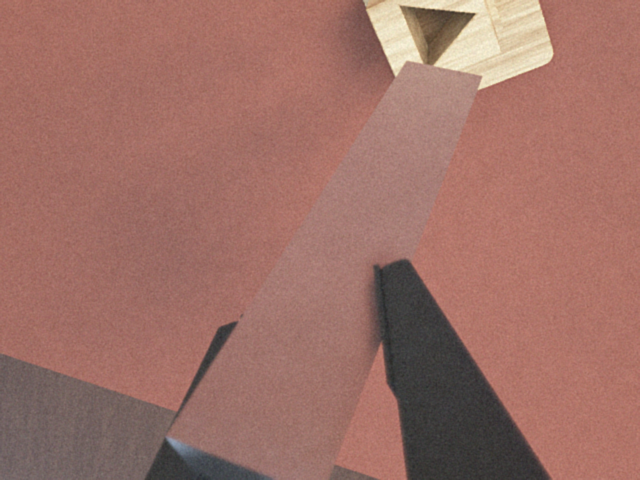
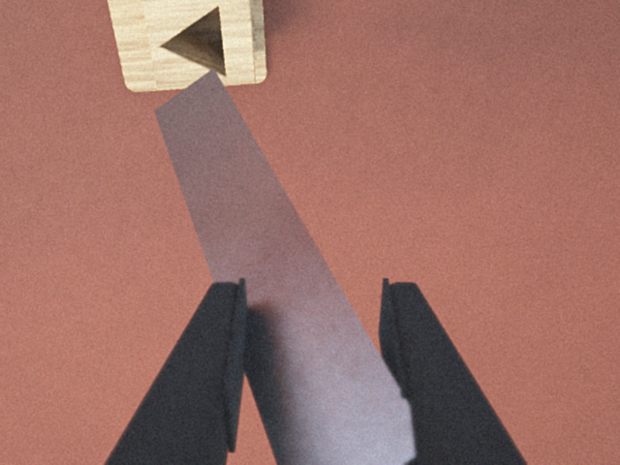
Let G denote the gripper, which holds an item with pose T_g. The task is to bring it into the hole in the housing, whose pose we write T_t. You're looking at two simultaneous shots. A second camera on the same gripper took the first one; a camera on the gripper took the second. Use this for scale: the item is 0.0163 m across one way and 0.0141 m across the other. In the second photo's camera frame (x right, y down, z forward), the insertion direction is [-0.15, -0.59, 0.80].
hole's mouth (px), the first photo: (433, 32)
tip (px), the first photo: (440, 88)
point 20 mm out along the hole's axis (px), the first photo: (433, 58)
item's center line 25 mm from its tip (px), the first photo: (412, 144)
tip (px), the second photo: (196, 104)
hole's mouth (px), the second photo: (201, 44)
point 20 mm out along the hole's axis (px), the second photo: (202, 70)
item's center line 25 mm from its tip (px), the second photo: (222, 161)
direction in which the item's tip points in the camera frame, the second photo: [-0.35, -0.59, 0.73]
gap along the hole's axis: 40.3 mm
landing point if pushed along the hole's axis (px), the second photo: (196, 44)
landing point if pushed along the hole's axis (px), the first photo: (439, 29)
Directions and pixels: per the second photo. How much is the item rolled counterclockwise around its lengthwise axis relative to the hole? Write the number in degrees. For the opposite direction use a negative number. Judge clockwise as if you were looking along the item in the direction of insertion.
-1
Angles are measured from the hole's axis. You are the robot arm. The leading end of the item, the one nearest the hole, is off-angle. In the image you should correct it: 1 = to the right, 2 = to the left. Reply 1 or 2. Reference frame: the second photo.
1
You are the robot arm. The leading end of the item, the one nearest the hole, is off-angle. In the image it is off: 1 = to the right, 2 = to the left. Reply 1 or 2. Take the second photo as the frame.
2
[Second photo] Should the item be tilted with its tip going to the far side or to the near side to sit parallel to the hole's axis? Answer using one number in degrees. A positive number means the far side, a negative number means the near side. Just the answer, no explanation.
2
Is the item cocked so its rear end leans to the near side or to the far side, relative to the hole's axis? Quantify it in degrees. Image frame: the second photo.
2° to the far side
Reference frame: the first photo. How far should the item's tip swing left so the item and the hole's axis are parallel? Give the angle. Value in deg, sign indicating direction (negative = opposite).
12
